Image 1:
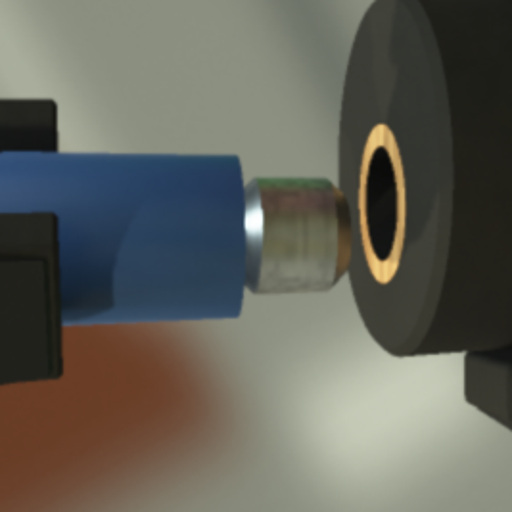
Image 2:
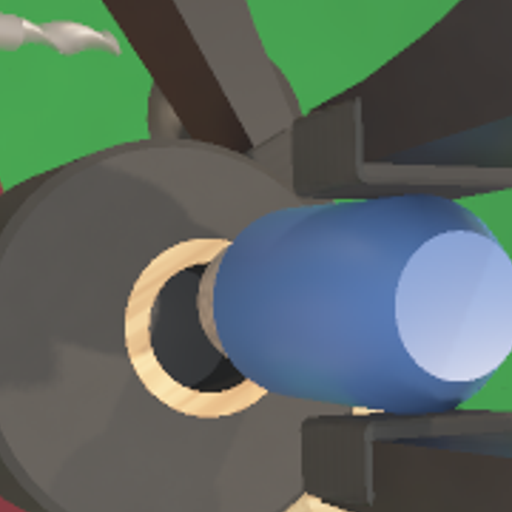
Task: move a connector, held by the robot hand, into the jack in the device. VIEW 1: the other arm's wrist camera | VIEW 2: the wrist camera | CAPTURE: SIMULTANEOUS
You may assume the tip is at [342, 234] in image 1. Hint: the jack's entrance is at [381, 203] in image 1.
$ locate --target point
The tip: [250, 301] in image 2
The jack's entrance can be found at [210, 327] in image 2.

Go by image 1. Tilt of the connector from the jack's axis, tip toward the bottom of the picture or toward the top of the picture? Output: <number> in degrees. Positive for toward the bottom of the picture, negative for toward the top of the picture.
0.8
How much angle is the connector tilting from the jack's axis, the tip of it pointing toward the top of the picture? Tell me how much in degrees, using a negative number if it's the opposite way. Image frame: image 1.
-0.8
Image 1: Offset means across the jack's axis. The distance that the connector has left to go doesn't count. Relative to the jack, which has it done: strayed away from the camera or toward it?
toward
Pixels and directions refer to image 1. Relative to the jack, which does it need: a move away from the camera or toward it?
away
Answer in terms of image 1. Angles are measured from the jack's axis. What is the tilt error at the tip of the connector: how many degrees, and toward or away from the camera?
2.0° toward the camera
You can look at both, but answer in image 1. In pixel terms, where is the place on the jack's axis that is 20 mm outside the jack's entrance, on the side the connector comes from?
[232, 206]
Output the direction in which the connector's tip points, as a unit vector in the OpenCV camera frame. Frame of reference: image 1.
[0.93, 0.00, 0.36]
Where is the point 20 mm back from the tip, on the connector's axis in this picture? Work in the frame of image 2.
[324, 303]
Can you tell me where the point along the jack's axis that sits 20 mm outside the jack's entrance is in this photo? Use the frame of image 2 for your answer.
[277, 325]
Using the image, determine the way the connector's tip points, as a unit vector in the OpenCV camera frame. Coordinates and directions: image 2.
[-0.47, -0.05, 0.88]
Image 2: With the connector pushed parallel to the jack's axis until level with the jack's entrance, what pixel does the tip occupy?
[232, 302]
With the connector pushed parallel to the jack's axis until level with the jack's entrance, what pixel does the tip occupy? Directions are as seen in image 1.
[383, 233]
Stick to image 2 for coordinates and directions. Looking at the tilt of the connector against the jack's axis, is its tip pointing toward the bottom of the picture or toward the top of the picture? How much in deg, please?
2.1 degrees up
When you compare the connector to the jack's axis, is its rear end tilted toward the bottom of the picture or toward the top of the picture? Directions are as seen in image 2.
Down
